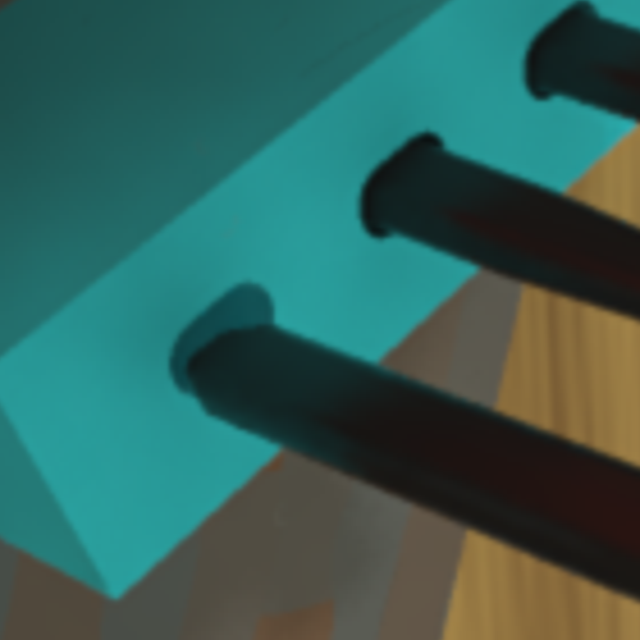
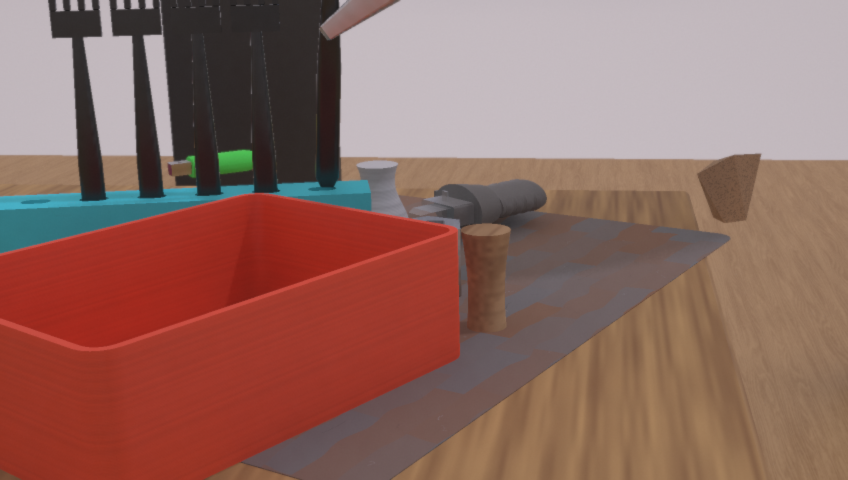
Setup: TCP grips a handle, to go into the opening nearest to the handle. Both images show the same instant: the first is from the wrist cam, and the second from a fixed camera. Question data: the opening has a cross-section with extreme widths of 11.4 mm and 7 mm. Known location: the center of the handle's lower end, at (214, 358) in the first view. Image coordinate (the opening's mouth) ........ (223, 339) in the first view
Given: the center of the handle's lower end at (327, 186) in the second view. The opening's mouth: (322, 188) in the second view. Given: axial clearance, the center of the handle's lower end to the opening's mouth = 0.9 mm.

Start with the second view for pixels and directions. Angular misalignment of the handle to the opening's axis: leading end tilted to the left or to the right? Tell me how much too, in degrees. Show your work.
Leading end at (327, 186)
50 mm back along its center line: (329, 64)
If it were straight, that would be at (321, 61)
The difference has a component of 7.7 px to the right
At about 2.57 px/mm, that's 7.7 / 2.57 = 3.0 mm
Its back end leans asin(3.0 / 50) = 3° that way, so its leading end points to the left
Answer: left, 3°
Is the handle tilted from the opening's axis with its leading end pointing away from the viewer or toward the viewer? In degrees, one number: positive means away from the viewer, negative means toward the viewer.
8
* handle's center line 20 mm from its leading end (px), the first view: (376, 425)
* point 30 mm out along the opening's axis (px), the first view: (504, 465)
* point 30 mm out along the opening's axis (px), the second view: (318, 114)
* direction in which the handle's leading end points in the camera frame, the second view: [-0.05, 0.92, 0.38]
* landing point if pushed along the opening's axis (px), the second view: (327, 188)
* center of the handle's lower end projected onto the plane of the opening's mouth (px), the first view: (206, 354)
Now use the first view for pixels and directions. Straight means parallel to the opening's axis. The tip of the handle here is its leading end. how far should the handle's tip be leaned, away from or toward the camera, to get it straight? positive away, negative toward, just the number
-8°
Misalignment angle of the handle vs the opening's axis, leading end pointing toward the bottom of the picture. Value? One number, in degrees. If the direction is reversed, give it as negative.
1
